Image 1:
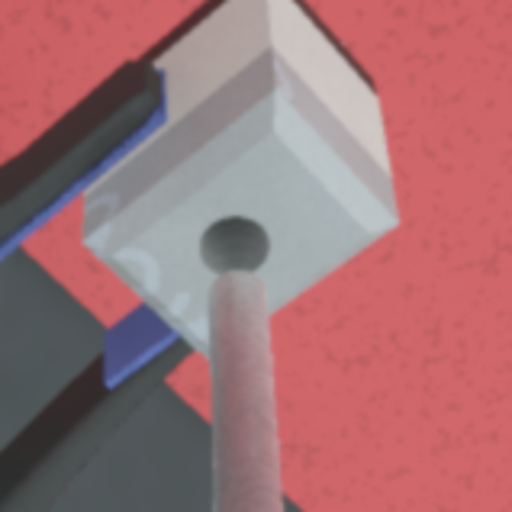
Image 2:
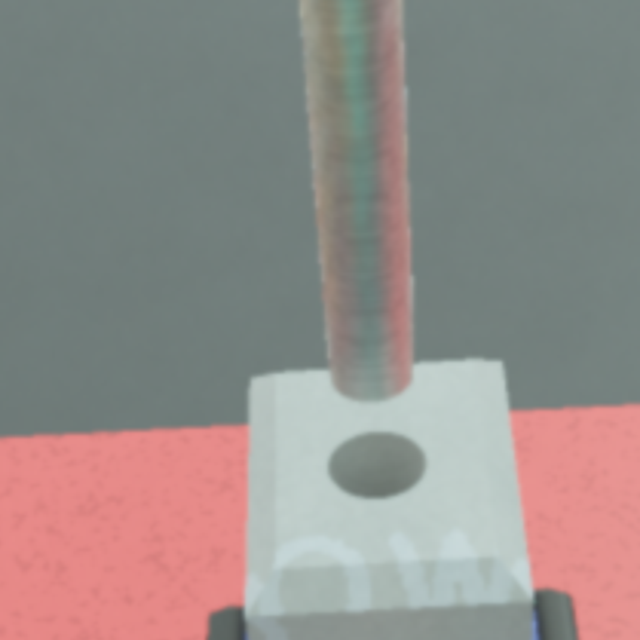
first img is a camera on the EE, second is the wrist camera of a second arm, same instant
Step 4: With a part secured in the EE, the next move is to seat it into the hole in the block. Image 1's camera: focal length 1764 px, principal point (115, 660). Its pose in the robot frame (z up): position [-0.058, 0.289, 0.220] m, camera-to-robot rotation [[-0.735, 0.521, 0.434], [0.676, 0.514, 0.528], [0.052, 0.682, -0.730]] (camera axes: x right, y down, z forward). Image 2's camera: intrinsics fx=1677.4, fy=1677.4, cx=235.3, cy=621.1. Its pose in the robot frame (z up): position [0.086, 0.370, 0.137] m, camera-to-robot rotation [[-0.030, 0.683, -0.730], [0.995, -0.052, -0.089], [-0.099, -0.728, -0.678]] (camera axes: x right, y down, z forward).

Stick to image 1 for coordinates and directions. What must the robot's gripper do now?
It's lined up and straight, so slide it straight in.
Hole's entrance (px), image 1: (234, 247)
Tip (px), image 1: (237, 295)
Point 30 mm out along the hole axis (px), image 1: (244, 435)
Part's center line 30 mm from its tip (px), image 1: (248, 498)
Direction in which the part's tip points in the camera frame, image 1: [0.02, -0.72, 0.69]
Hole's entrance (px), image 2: (377, 464)
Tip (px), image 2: (372, 375)
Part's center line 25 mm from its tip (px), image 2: (353, 41)
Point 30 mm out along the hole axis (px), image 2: (356, 94)
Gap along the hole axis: 8 mm
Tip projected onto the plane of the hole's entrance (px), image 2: (377, 464)
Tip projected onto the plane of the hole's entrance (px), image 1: (234, 247)
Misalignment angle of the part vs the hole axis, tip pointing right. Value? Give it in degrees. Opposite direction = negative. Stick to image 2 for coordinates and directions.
0
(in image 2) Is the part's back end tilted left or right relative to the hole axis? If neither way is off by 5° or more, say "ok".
ok
